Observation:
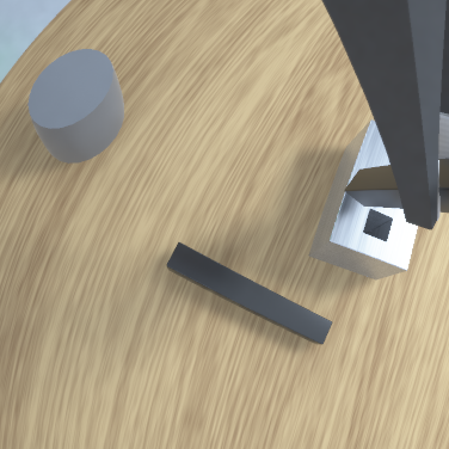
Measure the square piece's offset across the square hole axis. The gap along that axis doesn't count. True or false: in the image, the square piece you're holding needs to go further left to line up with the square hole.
False
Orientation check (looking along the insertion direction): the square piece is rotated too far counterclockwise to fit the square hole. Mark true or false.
False
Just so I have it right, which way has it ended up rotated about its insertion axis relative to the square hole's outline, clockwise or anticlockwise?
Clockwise
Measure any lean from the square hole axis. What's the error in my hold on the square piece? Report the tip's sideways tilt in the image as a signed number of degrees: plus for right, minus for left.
-2°
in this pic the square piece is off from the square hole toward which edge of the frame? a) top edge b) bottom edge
a
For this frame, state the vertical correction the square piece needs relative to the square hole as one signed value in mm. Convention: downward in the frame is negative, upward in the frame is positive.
-13.5 mm
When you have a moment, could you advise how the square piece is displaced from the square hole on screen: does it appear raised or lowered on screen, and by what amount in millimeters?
Raised, 13.5 mm
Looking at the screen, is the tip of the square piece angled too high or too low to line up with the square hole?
Too high
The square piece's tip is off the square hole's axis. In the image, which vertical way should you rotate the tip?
Down
